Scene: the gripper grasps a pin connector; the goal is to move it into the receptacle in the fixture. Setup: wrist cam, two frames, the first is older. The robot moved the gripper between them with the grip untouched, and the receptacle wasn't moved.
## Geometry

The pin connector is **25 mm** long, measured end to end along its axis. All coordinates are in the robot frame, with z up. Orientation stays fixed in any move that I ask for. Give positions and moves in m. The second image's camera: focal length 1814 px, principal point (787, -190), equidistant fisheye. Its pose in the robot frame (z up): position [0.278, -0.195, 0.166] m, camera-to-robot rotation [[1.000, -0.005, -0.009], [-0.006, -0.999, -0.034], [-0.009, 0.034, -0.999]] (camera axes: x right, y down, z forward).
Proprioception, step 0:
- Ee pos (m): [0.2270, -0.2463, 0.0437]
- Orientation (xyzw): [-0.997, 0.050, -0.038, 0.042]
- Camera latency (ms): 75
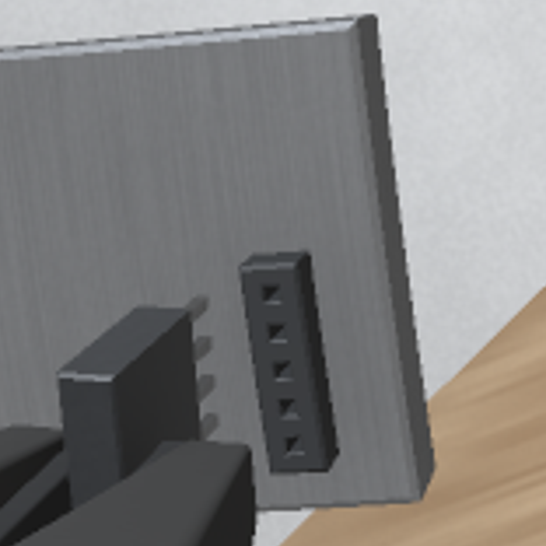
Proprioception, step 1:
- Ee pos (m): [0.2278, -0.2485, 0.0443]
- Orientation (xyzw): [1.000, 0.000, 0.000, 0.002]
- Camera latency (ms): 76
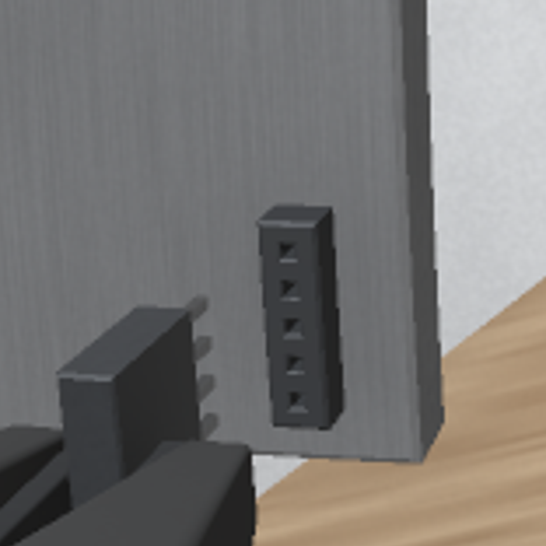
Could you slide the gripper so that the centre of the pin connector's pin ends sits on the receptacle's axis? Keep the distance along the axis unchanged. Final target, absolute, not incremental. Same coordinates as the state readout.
[0.2326, -0.2466, 0.0443]
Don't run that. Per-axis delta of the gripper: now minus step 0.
[0.0008, -0.0022, 0.0006]
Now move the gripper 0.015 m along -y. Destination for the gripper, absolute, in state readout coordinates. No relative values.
[0.2278, -0.2635, 0.0443]
